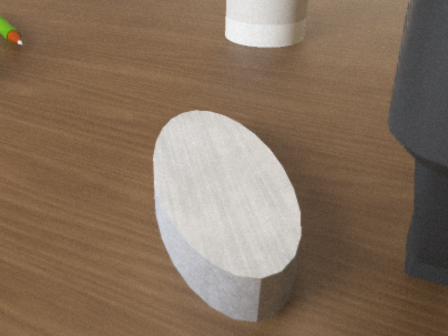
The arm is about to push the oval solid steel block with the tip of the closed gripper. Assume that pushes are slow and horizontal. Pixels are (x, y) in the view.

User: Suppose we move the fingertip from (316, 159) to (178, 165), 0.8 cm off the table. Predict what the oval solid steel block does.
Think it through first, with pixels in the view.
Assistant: In the view, it goes mostly left.
The center of mass is at (218, 191).
The push's line passes above the center of mass.
Pushing left, above the center of mass, turns it counterclockwise.
Answer: It slides, and turns counterclockwise by about 45° (seen from above).
